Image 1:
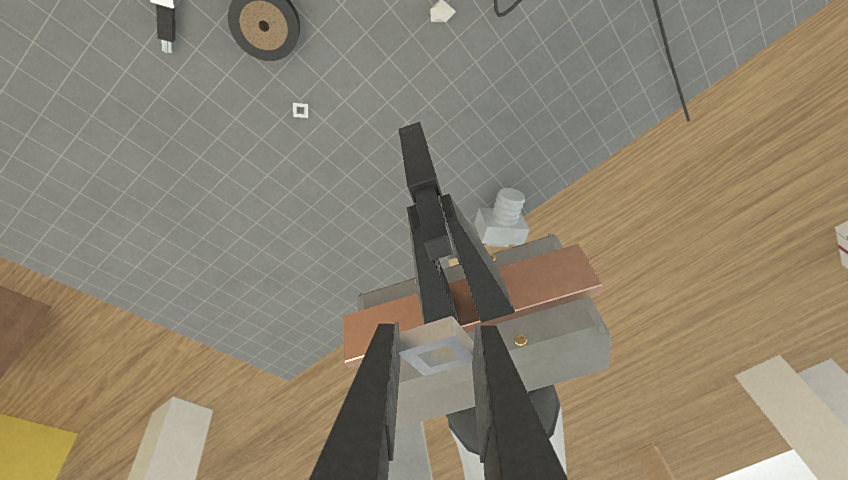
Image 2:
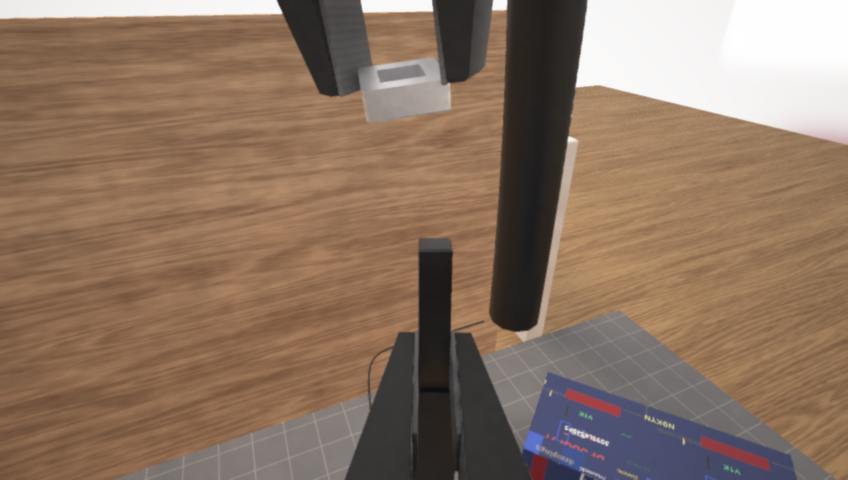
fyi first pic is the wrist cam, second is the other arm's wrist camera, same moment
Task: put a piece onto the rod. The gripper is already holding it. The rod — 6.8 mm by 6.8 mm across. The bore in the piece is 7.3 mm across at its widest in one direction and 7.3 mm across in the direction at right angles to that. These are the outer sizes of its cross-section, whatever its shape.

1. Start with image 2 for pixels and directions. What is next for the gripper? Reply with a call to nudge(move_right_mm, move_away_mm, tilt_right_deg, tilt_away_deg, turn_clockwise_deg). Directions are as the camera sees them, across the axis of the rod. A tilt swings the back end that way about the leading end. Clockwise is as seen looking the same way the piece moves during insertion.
nudge(5.6, 4.7, 6, 15, 9)
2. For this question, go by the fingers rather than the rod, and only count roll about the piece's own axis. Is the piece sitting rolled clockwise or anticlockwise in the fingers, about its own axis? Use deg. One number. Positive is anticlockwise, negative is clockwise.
25
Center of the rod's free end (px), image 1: (438, 248)
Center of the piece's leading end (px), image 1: (436, 337)
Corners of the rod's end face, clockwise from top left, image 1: (425, 243), (445, 237), (451, 254), (431, 260)
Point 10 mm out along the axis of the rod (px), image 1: (443, 270)
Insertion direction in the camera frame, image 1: [-0.09, -0.52, 0.85]
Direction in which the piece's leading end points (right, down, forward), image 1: [-0.08, -0.73, 0.67]
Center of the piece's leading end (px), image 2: (404, 103)
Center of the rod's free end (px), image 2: (435, 243)
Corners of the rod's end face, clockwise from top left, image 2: (420, 237), (448, 237), (450, 248), (420, 248)
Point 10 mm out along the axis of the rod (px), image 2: (435, 195)
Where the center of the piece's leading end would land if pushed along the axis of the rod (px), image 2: (406, 252)
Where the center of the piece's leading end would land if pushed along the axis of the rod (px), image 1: (424, 268)
